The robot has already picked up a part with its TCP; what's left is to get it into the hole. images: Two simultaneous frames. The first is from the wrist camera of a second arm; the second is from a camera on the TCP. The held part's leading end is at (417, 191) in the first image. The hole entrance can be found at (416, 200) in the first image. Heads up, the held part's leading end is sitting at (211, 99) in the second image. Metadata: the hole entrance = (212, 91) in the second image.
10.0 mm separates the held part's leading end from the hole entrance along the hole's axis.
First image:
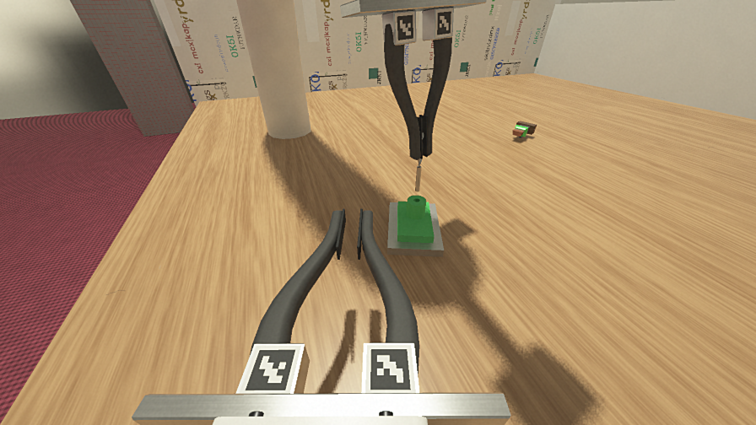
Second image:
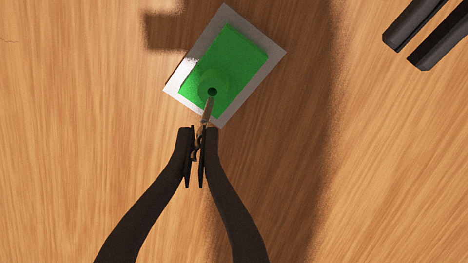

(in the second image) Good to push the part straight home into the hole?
Not yet. Tilt the part's tail end 6° nearer to the camera, pivoting on its leading end. Then guide it straight in.
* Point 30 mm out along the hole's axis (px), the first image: (419, 171)
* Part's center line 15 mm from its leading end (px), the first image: (418, 175)
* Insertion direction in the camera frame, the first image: [0.00, 0.80, 0.60]
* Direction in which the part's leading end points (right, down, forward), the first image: [0.01, 0.86, 0.51]
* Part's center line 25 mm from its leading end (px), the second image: (203, 124)
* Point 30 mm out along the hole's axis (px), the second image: (206, 116)
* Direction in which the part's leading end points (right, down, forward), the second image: [0.11, -0.58, 0.81]
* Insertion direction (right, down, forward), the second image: [0.05, -0.50, 0.86]
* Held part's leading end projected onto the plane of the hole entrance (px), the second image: (212, 92)
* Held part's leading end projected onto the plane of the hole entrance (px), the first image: (416, 200)
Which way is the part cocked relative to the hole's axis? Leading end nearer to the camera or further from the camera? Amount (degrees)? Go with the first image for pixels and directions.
6° nearer
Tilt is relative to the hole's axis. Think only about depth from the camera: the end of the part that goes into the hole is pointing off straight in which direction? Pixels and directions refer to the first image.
Toward the camera
